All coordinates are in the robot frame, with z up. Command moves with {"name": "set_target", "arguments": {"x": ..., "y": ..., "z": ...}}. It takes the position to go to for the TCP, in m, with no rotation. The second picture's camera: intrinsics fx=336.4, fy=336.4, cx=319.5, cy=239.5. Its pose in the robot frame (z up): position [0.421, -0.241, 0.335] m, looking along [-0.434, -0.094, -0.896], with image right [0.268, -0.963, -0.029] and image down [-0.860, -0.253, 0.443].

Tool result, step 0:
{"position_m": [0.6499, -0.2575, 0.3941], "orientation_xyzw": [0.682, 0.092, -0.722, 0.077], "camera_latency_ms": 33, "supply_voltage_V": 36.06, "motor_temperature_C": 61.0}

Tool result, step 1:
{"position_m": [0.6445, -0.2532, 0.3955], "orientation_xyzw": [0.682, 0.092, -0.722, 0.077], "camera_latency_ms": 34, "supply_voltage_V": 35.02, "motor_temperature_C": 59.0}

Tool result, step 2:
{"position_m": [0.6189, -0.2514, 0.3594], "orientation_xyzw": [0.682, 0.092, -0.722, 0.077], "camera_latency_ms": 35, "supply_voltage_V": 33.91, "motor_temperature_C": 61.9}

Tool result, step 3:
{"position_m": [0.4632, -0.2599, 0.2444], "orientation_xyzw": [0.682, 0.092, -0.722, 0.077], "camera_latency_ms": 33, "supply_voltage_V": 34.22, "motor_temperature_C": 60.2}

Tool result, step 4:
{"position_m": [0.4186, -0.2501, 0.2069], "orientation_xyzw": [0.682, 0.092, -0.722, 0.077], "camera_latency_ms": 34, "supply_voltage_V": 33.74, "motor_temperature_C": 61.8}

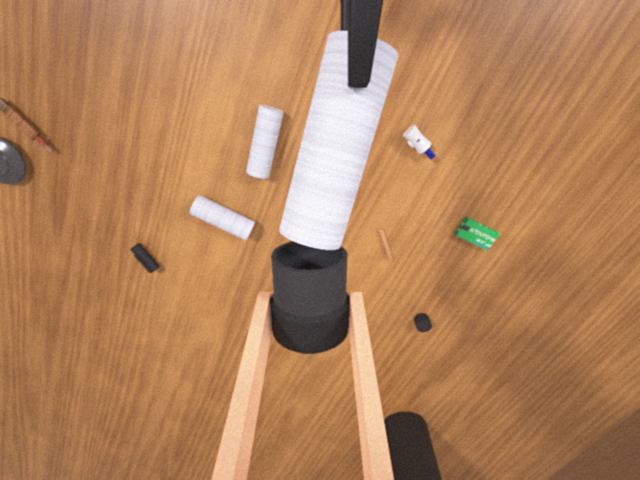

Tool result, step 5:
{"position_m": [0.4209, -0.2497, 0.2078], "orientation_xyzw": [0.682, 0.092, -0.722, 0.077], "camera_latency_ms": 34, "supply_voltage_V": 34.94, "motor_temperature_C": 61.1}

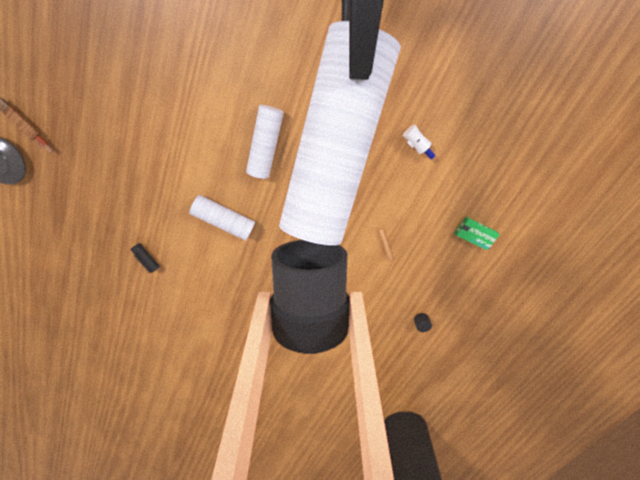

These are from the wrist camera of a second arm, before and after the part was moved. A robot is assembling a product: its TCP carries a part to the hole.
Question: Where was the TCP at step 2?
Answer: [0.6189, -0.2514, 0.3594]
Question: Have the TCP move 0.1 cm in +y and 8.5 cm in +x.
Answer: {"name": "set_target", "arguments": {"x": 0.5059, "y": -0.2487, "z": 0.2078}}
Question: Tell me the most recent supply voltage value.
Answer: 34.94 V
